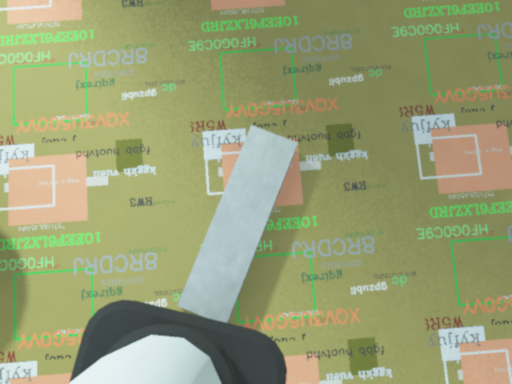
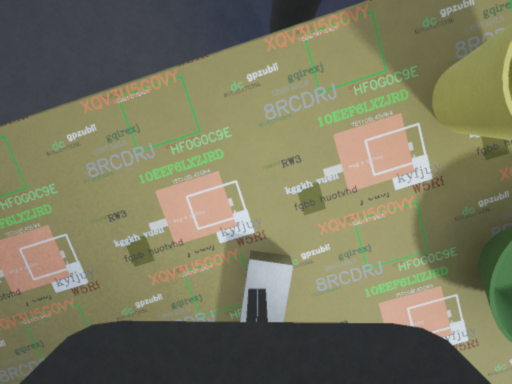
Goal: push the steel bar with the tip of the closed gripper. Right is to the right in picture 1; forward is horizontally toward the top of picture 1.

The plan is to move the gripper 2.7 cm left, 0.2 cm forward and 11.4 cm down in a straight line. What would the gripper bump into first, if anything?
Nothing
